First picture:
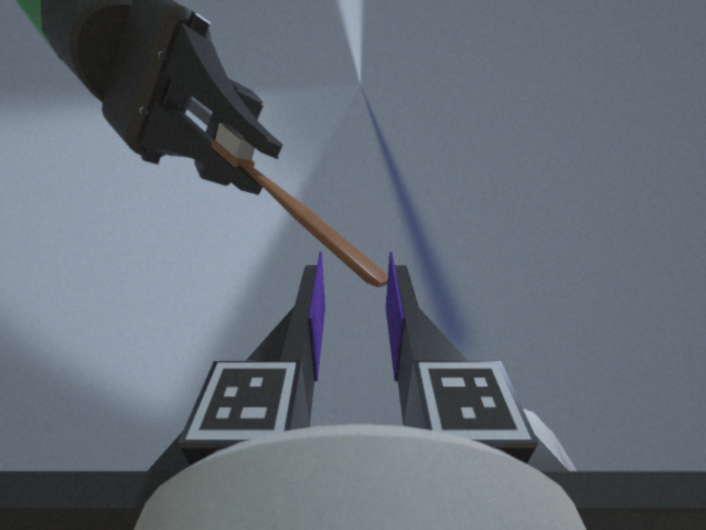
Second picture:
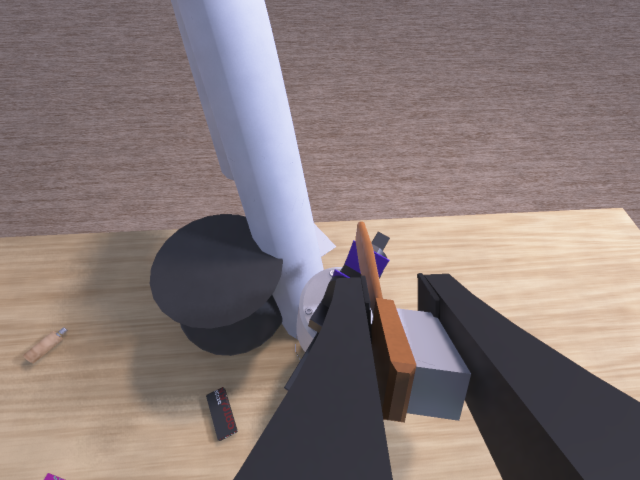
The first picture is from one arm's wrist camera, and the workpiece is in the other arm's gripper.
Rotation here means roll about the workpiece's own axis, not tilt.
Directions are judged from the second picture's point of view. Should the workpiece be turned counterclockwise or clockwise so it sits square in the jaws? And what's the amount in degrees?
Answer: counterclockwise, 10°

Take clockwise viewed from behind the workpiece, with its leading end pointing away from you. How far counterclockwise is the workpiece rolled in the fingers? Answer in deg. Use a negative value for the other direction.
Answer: -10
